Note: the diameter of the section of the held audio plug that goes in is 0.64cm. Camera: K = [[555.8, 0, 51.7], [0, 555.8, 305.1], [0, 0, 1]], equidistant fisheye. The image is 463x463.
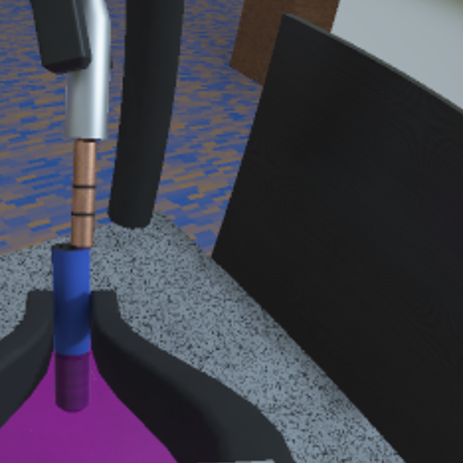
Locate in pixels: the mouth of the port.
(70, 246)
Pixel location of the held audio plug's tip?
(81, 247)
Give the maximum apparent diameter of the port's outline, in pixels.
25 px
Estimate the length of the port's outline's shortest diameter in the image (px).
5 px
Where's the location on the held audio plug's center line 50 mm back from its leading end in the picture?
(88, 66)
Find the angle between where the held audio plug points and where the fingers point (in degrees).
11°
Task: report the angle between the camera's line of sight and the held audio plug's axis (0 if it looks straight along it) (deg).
81°
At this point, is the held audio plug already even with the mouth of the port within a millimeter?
Yes
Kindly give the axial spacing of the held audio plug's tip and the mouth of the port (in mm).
0.3 mm
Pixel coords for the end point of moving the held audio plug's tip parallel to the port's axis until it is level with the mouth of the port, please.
(81, 248)
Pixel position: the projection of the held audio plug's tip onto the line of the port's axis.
(70, 245)
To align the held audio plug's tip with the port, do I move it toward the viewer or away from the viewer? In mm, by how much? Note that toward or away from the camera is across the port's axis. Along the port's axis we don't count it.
Unclear from this view: somewhere between 5.0 mm toward and 6.0 mm away. I'd look again from closer, or from another side.
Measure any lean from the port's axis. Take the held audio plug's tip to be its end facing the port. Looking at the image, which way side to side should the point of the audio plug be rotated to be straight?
Right
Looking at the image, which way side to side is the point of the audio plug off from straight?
Left
